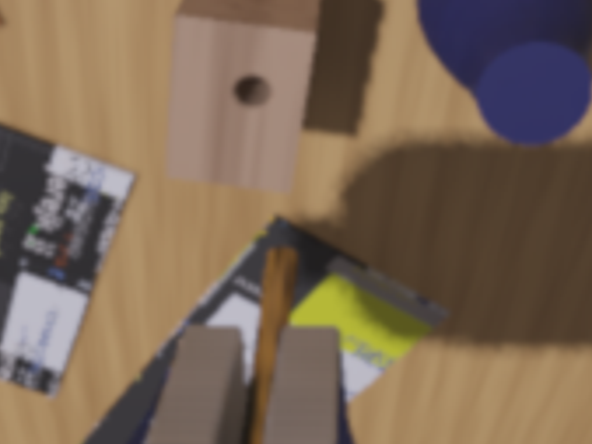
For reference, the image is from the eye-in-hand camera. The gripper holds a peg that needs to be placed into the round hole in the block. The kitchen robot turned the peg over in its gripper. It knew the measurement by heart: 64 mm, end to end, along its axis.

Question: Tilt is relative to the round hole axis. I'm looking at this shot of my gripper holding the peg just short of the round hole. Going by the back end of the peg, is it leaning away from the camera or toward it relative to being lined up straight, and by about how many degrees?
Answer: Away from the camera, 2.8°

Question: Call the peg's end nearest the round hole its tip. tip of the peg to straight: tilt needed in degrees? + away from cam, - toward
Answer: +2.8°

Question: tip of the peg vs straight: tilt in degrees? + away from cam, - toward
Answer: -2.8°

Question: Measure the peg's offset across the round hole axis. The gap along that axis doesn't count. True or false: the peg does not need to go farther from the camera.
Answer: True

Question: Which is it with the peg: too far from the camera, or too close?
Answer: Too far from the camera, 33.9 mm.

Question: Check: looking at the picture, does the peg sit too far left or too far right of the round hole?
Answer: Too far right

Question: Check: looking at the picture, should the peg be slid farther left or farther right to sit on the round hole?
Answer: Farther left
